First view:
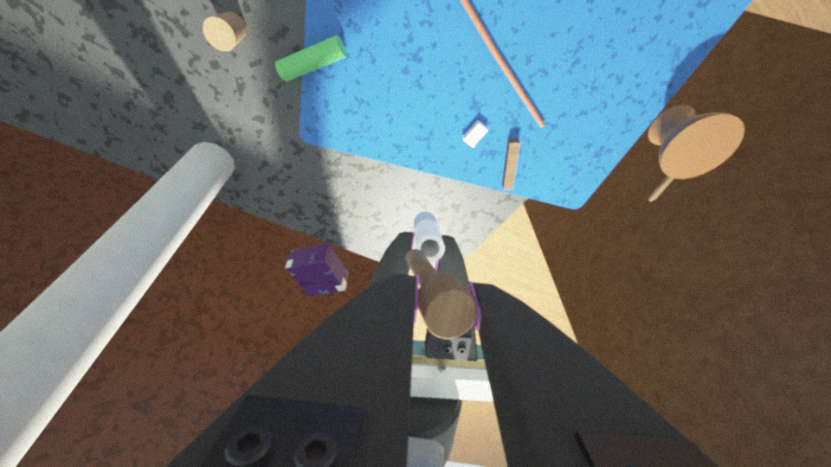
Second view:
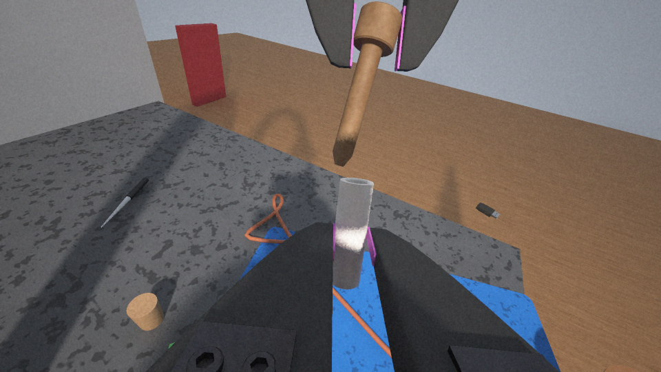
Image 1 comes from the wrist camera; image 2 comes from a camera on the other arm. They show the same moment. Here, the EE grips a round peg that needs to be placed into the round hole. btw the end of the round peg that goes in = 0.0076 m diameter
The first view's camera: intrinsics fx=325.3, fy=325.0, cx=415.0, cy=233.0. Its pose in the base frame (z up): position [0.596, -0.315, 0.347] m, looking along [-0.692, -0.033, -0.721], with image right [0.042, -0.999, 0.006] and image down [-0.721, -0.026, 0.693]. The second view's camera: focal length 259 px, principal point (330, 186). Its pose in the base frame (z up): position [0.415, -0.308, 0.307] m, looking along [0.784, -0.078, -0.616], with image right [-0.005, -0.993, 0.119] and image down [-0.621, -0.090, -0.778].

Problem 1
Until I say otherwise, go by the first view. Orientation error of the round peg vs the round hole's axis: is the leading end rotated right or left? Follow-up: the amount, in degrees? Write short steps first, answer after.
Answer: Leading end at (412, 254)
50 mm back along its center line: (447, 307)
If it were straight, that would be at (415, 321)
The difference has a component of 32.7 px right
At about 3.62 px/mm, that's 32.7 / 3.62 = 9.0 mm
Its tail end leans asin(9.0 / 50) = 10° that way, so its leading end points left
Final answer: 10° left
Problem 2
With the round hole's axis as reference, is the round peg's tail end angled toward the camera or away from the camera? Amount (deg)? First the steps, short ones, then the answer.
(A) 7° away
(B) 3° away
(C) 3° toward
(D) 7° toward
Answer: Leading end at (412, 254)
50 mm back along its center line: (447, 307)
If it were straight, that would be at (415, 321)
The difference has a component of 8.1 px toward the camera
At about 3.16 px/mm, that's 8.1 / 3.16 = 2.6 mm
Its tail end leans asin(2.6 / 50) = 3° that way, so its leading end points away from the camera
Final answer: C
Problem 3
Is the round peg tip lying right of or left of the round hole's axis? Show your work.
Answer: Leading end at (412, 254), round hole at (429, 248)
Gap along the axis ≈ 5.3 mm
Pushed straight in, it lands at (412, 249)
Its miss has a component of 17.3 px left
Scale that way ≈ 2.28 px/mm
Offset = 17.3 / 2.28 = 7.6 mm
Final answer: left
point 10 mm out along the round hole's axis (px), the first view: (431, 257)
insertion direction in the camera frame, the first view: [-0.02, -0.31, 0.95]
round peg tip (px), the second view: (339, 165)
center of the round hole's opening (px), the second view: (357, 181)
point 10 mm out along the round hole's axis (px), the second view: (360, 154)
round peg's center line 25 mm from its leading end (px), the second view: (358, 98)
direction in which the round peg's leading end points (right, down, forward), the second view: [-0.27, 0.96, 0.12]
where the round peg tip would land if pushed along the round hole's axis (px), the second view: (337, 179)
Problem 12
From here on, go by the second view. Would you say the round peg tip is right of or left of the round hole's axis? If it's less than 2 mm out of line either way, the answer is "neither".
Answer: left
